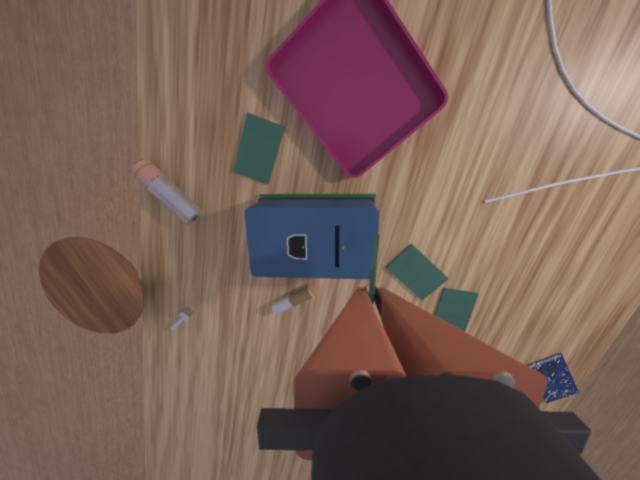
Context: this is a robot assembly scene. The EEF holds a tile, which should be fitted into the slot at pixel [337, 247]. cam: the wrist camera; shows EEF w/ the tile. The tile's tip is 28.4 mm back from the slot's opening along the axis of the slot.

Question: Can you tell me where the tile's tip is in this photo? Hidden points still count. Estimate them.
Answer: (375, 258)
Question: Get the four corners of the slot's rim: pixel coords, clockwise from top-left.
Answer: (335, 225), (339, 225), (339, 268), (334, 267)
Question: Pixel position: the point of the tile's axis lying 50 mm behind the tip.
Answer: (371, 294)
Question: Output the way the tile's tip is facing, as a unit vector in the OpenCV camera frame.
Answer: [0.24, -0.31, 0.92]
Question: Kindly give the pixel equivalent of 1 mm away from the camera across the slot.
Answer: 1.2
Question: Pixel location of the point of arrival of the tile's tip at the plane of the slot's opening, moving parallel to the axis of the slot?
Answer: (371, 245)
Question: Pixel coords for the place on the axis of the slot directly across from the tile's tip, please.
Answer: (336, 260)
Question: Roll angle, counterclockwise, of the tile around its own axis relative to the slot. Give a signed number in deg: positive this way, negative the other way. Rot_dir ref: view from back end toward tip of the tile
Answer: -1
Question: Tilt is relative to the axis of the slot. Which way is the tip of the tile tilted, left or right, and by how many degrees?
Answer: Right, 9 degrees
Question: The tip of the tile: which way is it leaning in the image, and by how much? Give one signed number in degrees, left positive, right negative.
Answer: -9°
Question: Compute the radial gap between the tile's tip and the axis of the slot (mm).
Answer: 27.7 mm
